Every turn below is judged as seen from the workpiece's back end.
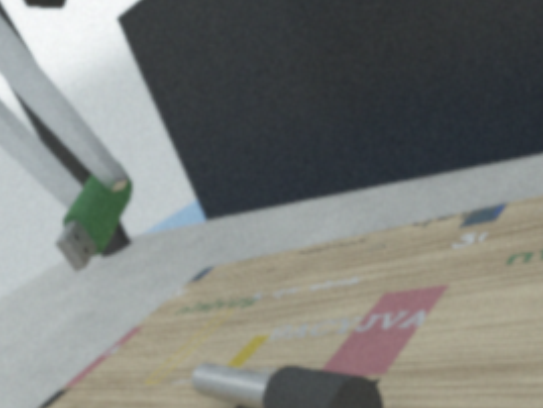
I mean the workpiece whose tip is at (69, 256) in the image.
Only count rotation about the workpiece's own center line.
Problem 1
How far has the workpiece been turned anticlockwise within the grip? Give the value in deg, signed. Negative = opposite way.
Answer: +32
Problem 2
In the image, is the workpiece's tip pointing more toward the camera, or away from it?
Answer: Toward
